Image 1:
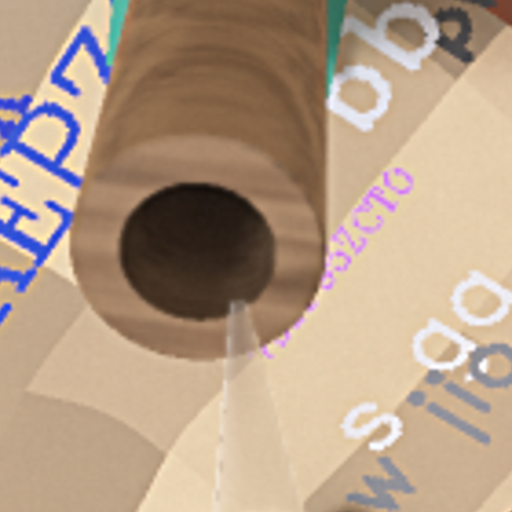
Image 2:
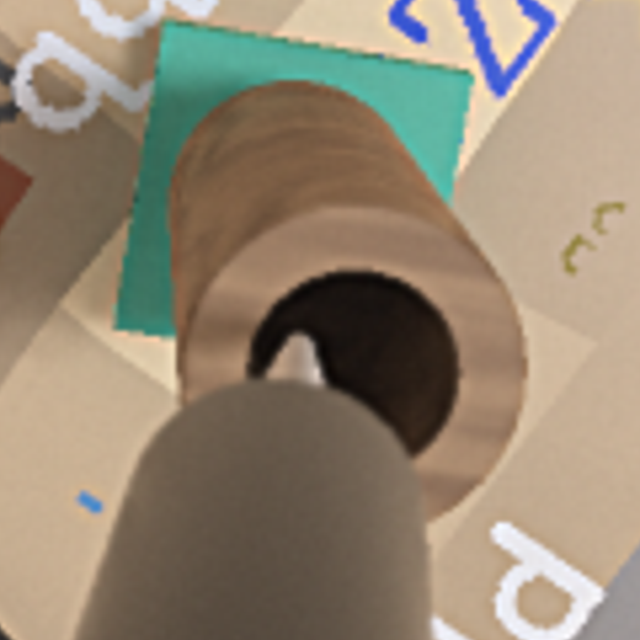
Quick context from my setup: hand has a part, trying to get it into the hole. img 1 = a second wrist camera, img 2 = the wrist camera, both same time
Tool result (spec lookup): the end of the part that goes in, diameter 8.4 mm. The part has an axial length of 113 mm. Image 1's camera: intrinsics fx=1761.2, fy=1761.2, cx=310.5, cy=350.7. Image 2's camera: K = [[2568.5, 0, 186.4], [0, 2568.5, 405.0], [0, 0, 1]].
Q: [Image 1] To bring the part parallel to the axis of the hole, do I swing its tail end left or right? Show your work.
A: Leading end at (239, 308)
20 mm back along its center line: (250, 432)
If it were straight, that would be at (228, 433)
The difference has a component of 21.5 px right
At about 12.38 px/mm, that's 21.5 / 12.38 = 1.7 mm
Its tail end leans asin(1.7 / 20) = 5° that way, so its leading end points left
Answer: Left
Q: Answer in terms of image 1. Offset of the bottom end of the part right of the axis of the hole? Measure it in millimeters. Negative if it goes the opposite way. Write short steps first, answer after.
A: Leading end at (239, 308), hole at (197, 253)
Gap along the axis ≈ 4.8 mm
Pushed straight in, it lands at (241, 281)
Its miss has a component of 46.5 px right
Scale that way ≈ 10.85 px/mm
Offset = 46.5 / 10.85 = 4.3 mm
Answer: 4.3
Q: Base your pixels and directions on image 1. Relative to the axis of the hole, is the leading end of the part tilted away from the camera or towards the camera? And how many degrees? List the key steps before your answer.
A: Leading end at (239, 308)
20 mm back along its center line: (250, 432)
If it were straight, that would be at (228, 433)
The difference has a component of 3.1 px towards the camera
At about 10.19 px/mm, that's 3.1 / 10.19 = 0.3 mm
Its tail end leans asin(0.3 / 20) = 1° that way, so its leading end points away from the camera
Answer: Away, 1°
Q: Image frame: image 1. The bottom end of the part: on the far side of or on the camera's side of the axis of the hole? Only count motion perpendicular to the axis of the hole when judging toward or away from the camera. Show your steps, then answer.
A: Image 1: leading end at (239, 308), hole at (197, 253)
Image 2: leading end at (299, 346), hole at (353, 374)
Let g be the gap along the axis, d the offset away from image 1's camera, and s the offset to the right in image 1
s ≈ 4.3 mm
In image 1 it looks 4.4 mm out along the axis: 0.49 g + 0.87 d - 0.02 s = 4.4
In image 2 it looks -2.9 mm out along the axis: 0.24 g - 0.86 d - 0.44 s = -2.9
Solving: g = 4.7 mm, d = 2.5 mm
Answer: Far side
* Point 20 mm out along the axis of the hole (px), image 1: (182, 370)
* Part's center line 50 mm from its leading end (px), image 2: (267, 576)
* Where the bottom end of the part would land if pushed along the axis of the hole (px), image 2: (295, 331)
